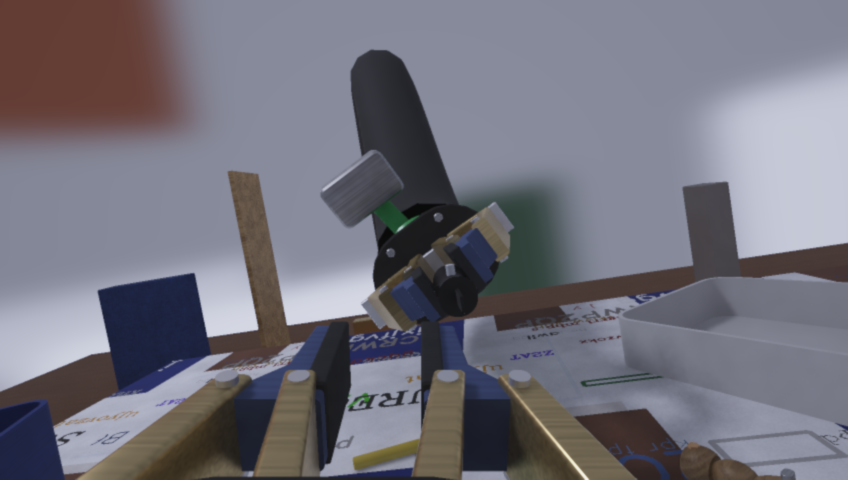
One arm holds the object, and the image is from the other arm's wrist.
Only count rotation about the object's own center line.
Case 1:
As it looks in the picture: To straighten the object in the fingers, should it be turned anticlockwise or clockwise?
Anticlockwise
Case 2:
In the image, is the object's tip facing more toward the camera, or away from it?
Toward
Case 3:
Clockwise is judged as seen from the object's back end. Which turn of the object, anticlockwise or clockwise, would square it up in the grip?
Clockwise
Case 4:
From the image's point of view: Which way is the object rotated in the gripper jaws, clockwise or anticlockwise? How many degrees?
27° clockwise
